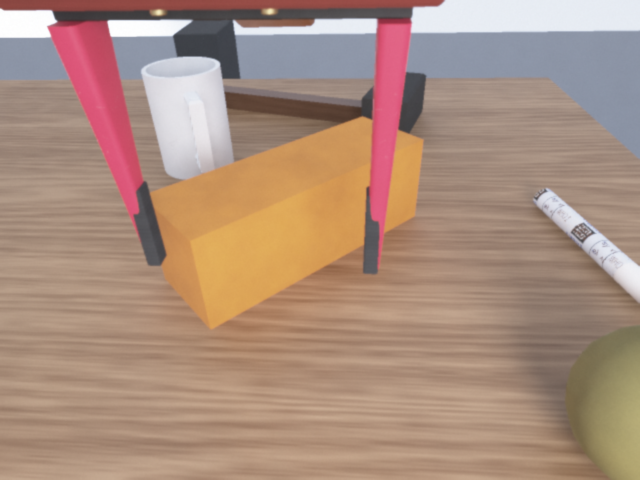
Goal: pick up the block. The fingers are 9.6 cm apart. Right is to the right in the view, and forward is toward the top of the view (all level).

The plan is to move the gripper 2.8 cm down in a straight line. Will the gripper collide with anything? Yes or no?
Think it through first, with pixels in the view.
Path of the gripper's tip: [261, 264] to [267, 306]
Height above the table: 7.3 cm to 4.5 cm
Nothing is in the way.
Answer: No
